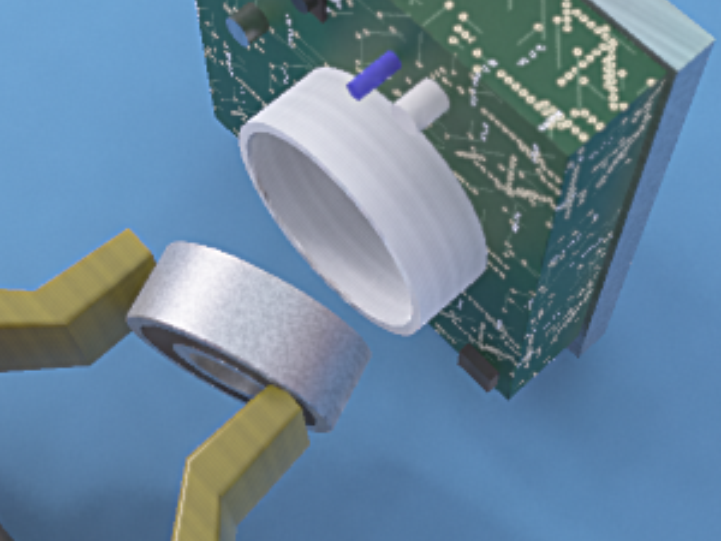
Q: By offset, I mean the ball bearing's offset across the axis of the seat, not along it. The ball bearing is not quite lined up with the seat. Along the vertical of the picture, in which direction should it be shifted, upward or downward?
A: Upward
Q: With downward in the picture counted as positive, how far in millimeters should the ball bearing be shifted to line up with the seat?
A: -3.2 mm
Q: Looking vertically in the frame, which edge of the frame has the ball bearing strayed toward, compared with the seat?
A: The bottom edge
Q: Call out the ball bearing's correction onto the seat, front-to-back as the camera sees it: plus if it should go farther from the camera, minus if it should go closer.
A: -9.1 mm
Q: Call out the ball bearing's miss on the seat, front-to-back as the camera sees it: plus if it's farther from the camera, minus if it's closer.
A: +9.1 mm
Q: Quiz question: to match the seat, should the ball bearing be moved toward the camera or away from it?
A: Toward it
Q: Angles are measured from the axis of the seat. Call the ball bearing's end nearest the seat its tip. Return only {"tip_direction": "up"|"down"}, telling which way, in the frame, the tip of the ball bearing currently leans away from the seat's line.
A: {"tip_direction": "up"}
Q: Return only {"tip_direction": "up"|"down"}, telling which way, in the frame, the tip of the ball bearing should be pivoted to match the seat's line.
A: {"tip_direction": "down"}
